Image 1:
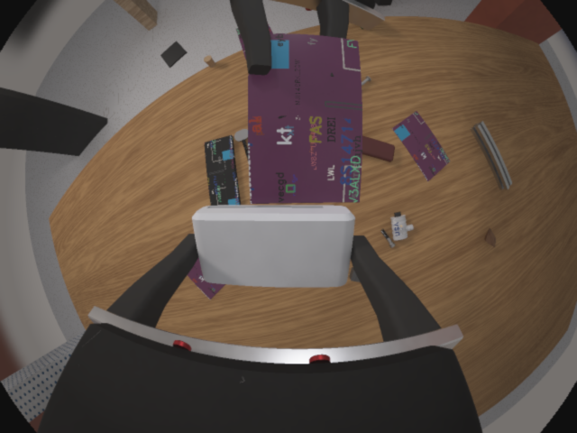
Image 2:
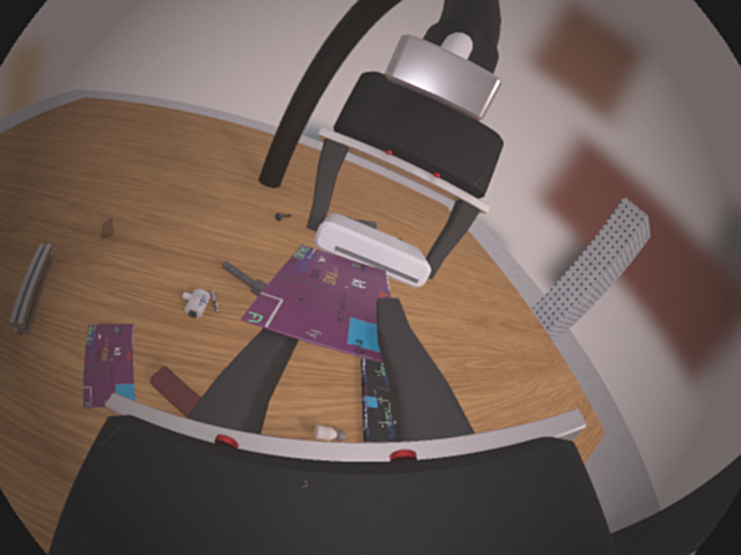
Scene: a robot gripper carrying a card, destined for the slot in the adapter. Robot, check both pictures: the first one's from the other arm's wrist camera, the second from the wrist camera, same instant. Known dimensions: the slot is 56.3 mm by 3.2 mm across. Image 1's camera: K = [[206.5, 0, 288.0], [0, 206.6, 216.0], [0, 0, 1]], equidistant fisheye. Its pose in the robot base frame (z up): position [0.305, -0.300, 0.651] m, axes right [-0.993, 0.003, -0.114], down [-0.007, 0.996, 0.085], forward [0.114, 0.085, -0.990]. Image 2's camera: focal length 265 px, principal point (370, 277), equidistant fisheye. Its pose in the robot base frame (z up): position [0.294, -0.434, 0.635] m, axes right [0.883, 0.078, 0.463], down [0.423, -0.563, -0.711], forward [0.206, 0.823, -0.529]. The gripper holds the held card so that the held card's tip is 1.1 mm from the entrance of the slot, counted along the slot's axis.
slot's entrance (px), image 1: (263, 206)
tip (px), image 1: (306, 202)
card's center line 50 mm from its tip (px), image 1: (306, 98)
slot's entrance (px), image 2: (377, 265)
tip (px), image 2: (344, 258)
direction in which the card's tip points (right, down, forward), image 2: [-0.01, -0.38, 0.92]
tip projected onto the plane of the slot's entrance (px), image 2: (344, 257)
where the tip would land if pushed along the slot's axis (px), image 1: (306, 205)
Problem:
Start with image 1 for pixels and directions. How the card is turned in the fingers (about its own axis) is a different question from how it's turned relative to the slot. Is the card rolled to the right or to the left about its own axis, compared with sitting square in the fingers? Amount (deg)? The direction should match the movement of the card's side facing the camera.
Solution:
left, 19 degrees
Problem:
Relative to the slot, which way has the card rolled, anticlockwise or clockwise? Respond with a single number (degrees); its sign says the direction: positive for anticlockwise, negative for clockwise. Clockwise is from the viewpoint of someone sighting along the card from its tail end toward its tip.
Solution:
5
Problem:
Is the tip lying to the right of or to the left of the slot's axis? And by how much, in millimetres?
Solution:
right, 21 mm
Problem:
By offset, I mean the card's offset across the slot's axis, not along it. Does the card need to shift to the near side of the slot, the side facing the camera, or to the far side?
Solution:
near
